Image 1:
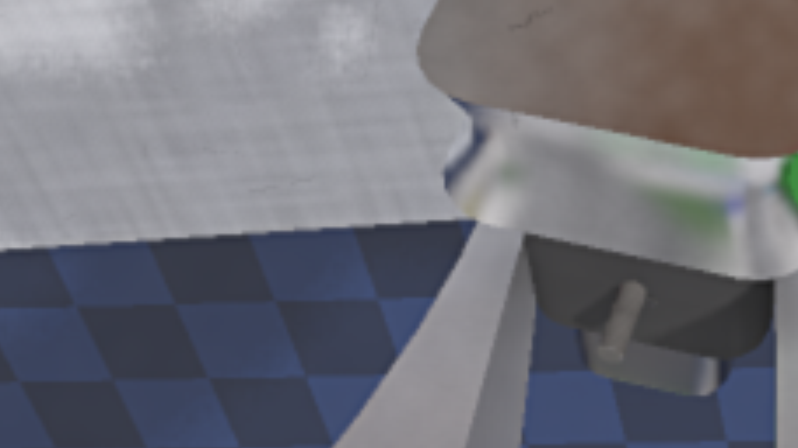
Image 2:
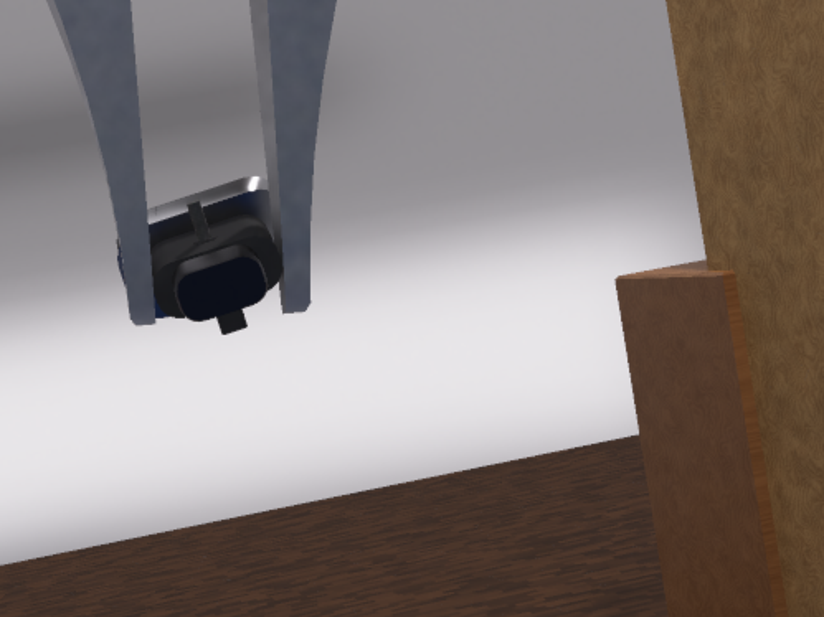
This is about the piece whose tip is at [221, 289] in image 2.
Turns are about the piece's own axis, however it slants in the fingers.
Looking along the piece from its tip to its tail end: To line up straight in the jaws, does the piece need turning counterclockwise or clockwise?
Clockwise
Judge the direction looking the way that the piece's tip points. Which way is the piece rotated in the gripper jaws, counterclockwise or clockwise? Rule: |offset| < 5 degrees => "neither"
Clockwise
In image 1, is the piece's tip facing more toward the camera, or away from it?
Away
